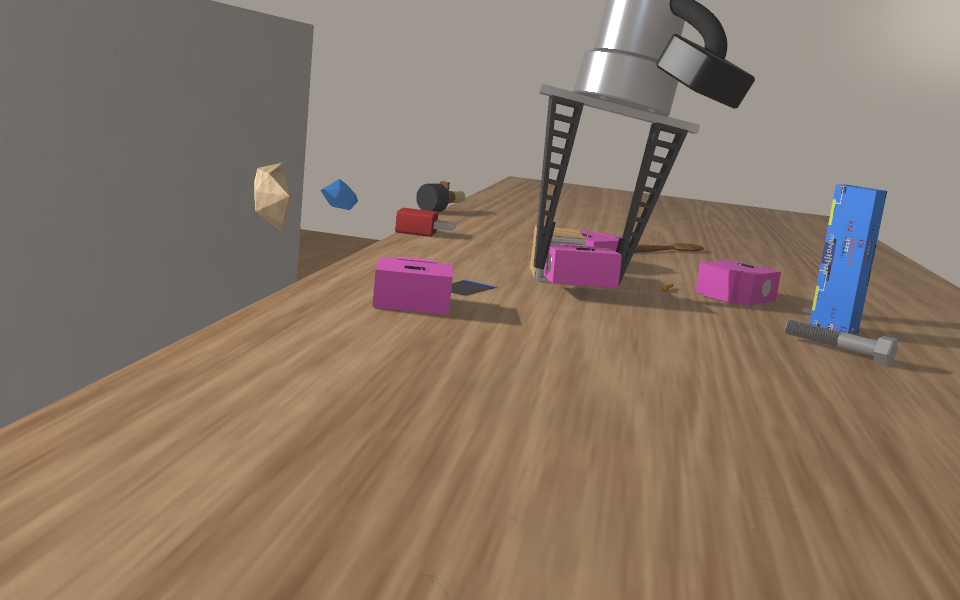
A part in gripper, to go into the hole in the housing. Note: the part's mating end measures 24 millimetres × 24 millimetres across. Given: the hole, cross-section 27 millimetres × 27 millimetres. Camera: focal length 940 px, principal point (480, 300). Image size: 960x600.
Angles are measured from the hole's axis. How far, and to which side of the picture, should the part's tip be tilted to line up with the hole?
3° to the right
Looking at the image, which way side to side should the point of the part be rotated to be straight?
Right
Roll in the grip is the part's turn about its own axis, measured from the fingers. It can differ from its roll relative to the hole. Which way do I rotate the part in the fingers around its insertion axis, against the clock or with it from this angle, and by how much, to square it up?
With the clock, 9°
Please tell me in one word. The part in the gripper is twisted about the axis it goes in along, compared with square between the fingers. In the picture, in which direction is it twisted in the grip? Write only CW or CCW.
CCW
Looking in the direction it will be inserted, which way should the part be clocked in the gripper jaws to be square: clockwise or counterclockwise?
Clockwise
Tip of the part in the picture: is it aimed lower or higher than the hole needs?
lower
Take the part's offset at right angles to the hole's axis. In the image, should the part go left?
Yes
